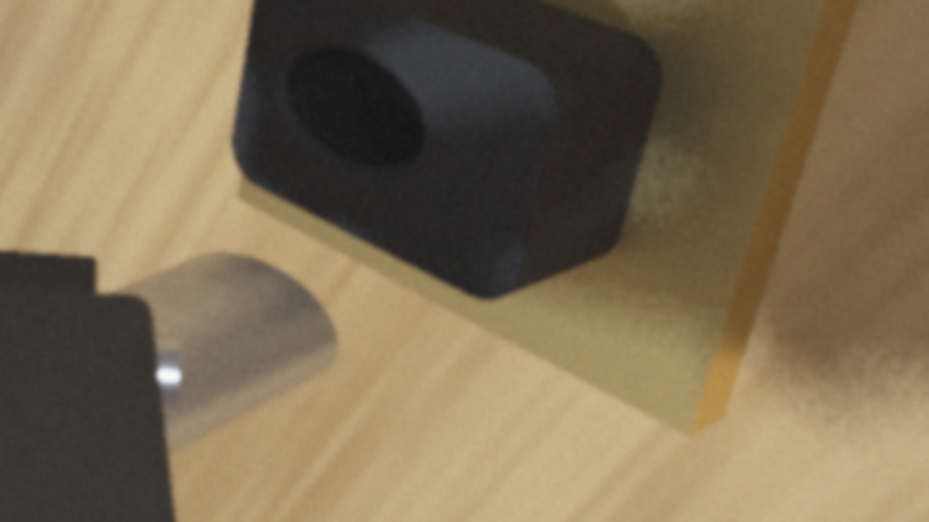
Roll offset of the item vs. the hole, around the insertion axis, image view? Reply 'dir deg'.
ccw 3
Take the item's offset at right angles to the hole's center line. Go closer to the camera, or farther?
Farther.
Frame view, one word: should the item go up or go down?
up
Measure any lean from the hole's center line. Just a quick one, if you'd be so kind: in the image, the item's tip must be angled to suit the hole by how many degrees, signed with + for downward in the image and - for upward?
+3°
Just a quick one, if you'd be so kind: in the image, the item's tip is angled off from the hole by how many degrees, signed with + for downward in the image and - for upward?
-3°
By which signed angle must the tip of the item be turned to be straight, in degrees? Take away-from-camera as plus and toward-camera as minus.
-7°
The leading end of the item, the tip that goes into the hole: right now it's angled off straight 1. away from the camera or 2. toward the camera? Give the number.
1
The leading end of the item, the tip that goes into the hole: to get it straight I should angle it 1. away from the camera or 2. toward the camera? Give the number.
2
